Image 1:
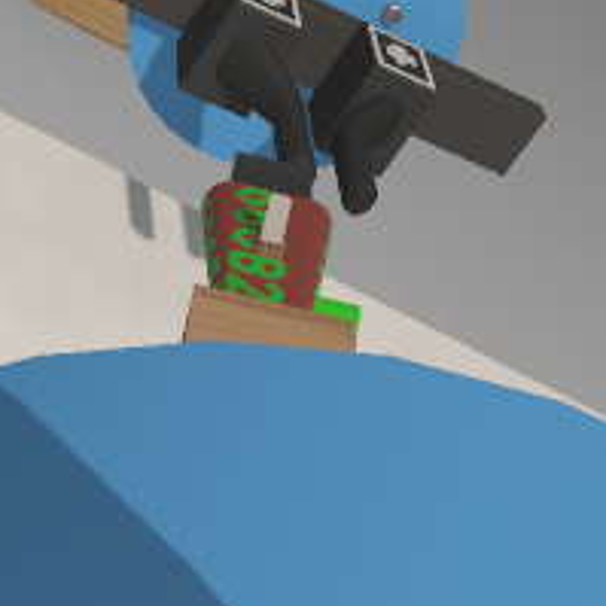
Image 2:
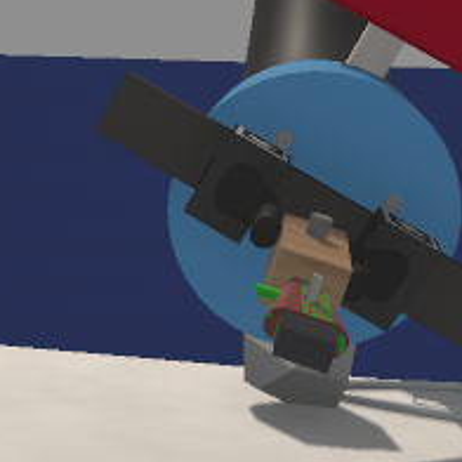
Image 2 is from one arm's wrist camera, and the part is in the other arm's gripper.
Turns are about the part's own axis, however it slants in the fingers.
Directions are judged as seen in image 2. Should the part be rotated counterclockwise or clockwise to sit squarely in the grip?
clockwise
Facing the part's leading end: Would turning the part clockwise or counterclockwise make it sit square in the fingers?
clockwise
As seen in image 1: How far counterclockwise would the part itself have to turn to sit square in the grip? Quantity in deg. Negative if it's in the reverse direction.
13.3
